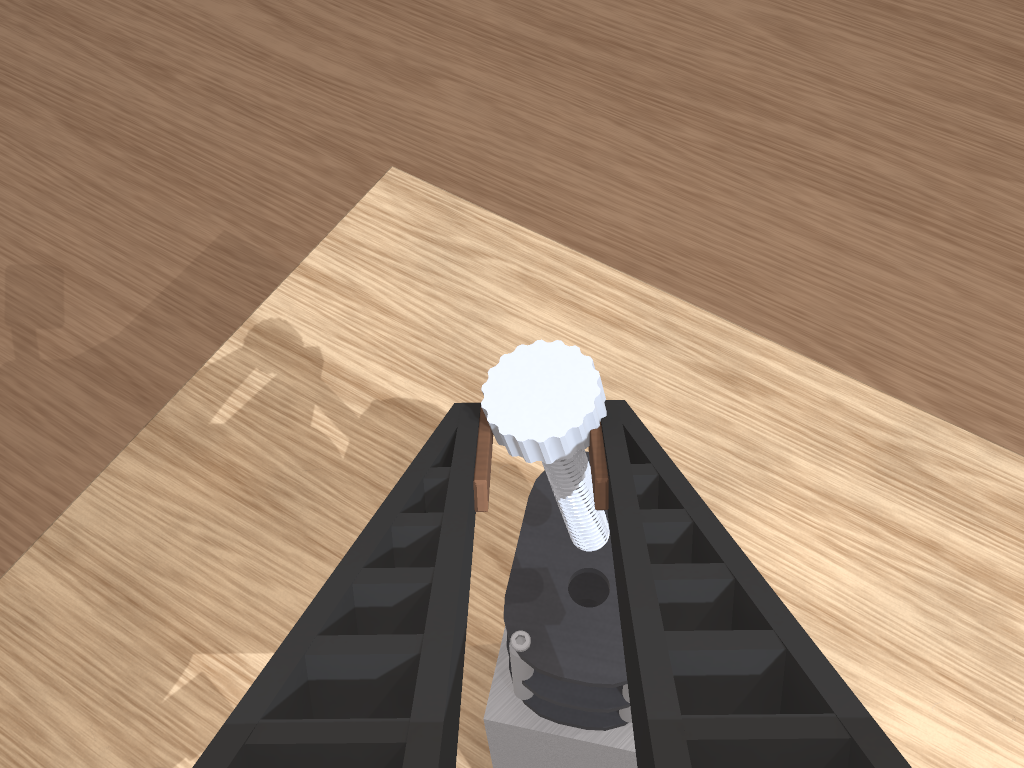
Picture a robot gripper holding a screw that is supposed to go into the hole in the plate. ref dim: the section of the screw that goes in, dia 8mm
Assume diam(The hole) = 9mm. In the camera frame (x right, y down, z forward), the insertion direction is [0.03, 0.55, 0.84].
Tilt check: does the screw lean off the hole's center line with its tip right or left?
Right
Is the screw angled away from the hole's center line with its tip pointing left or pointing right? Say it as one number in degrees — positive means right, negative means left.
10
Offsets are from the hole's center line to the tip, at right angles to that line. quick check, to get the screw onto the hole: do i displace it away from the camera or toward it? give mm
toward the camera, 2 mm
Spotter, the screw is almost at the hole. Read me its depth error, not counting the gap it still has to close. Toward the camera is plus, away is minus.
-2 mm
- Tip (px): (590, 534)
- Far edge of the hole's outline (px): (590, 567)
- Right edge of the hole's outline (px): (610, 589)
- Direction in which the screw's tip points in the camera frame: [0.21, 0.54, 0.81]
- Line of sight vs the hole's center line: 22 degrees
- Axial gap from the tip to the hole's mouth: 22 mm
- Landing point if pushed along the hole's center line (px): (587, 576)
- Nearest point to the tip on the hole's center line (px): (592, 545)
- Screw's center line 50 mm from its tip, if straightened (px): (600, 399)
